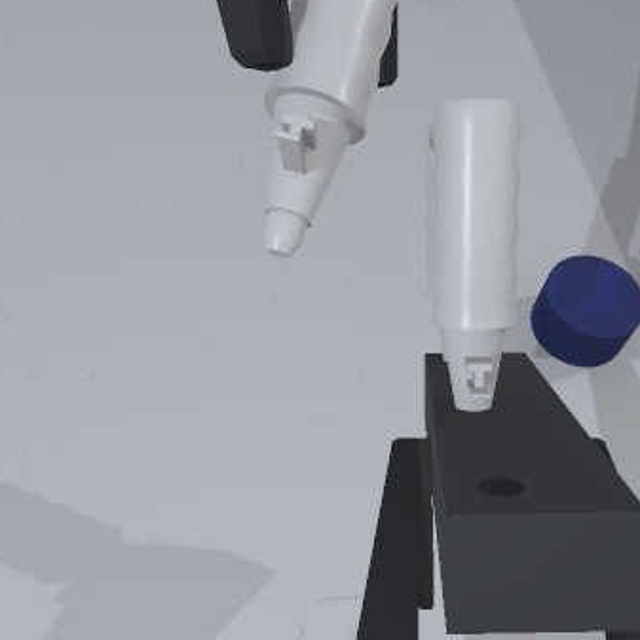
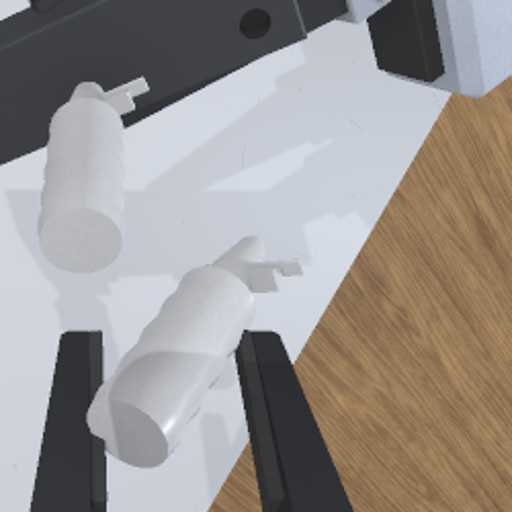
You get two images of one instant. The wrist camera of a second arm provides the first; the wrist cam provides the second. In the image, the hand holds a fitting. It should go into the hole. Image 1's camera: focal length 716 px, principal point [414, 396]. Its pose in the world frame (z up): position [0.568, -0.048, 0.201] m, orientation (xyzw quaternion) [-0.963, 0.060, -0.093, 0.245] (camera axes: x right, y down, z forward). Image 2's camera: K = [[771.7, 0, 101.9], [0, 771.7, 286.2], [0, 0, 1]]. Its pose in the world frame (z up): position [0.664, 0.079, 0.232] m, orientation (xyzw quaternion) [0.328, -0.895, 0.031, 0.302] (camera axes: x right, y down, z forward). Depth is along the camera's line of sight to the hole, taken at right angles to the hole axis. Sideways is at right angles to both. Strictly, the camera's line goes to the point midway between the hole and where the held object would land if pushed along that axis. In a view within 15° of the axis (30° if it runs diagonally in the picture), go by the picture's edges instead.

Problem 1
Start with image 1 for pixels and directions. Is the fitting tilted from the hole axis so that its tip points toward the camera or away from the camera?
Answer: toward
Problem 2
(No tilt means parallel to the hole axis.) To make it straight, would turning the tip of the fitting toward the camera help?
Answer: No
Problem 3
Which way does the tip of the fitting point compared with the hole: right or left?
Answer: Left
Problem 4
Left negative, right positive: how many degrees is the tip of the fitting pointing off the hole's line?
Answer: -14°
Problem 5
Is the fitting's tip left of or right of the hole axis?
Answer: left
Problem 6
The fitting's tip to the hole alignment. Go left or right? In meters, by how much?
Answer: 0.0288 m right
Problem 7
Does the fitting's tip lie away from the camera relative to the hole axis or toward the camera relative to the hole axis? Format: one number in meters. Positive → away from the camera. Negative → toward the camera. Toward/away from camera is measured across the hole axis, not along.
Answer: 0.0141
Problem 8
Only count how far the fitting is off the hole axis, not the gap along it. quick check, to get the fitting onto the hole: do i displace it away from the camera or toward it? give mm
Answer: toward the camera, 14.1 mm
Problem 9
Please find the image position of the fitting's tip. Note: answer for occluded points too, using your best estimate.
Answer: [278, 254]
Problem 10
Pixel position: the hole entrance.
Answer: [500, 486]
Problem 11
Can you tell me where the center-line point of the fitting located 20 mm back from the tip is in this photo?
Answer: [314, 121]
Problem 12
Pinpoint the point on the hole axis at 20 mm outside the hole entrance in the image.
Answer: [504, 335]
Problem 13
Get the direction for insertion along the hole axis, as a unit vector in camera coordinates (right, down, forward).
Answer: [0.01, 0.96, 0.27]
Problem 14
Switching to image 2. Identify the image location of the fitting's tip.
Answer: [255, 242]
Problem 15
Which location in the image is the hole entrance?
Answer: [255, 24]
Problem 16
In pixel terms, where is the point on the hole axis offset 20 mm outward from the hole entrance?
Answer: [270, 69]
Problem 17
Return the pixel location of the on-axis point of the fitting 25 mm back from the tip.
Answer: [206, 315]
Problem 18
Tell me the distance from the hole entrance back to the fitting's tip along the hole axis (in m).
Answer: 0.0290
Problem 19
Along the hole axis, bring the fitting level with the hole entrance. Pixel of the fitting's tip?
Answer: [237, 163]
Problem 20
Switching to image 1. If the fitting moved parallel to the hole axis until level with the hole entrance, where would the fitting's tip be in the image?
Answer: [290, 453]
